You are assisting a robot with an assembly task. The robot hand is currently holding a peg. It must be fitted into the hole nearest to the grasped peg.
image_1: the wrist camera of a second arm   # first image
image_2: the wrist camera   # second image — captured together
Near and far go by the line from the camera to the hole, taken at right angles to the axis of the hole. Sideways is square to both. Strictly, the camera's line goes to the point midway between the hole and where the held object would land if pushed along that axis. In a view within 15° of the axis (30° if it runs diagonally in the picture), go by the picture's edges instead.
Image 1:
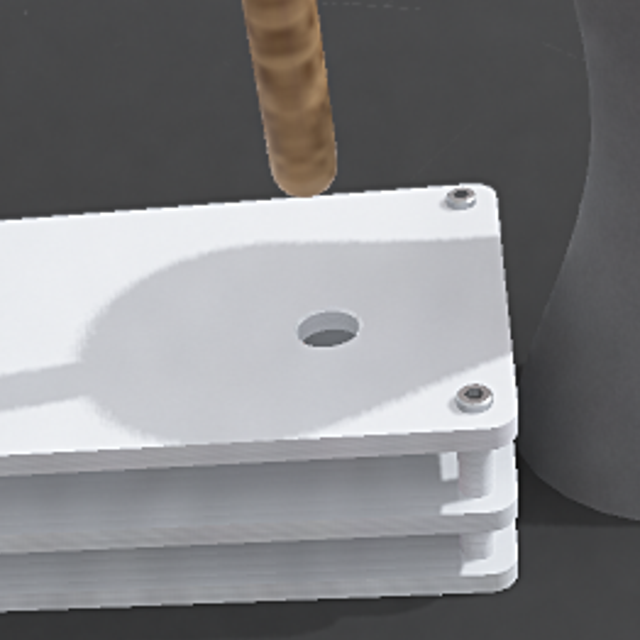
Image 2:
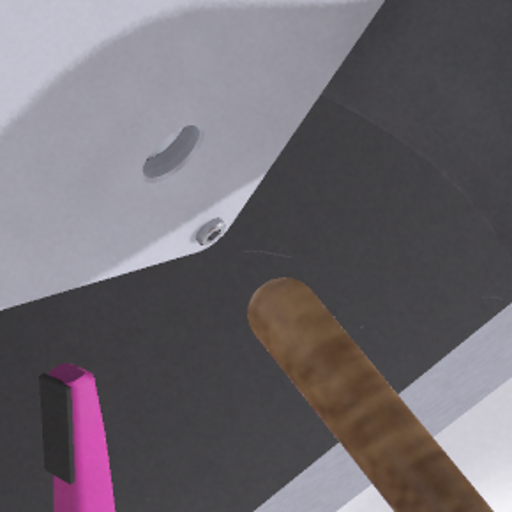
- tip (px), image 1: (308, 193)
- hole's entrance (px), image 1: (327, 326)
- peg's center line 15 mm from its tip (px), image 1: (291, 82)
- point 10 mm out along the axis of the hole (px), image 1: (320, 266)
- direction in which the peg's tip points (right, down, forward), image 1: [0.15, 0.73, 0.66]
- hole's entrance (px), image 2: (172, 154)
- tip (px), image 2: (263, 288)
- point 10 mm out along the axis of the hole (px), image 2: (216, 207)
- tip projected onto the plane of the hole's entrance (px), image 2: (164, 166)
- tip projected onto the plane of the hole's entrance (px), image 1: (325, 335)
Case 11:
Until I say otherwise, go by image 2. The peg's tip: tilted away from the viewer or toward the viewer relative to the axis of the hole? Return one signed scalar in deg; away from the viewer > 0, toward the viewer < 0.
2
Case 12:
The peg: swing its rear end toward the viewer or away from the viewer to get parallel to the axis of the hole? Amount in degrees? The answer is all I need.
away, 2 degrees
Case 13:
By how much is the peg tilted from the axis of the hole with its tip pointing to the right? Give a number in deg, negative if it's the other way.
0
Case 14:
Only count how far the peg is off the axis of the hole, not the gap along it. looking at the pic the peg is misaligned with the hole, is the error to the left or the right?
to the left
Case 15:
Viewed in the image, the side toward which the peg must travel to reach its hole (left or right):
Right
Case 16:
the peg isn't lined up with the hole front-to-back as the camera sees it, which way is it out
back, away from the camera
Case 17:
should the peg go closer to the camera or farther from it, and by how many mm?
closer to the camera, 1.1 mm
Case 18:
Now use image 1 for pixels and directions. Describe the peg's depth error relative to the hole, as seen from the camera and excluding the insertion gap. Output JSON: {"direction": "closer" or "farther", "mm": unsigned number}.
{"direction": "closer", "mm": 2.0}
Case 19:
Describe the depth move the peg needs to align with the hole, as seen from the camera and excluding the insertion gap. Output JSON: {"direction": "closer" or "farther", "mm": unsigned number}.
{"direction": "farther", "mm": 2.0}
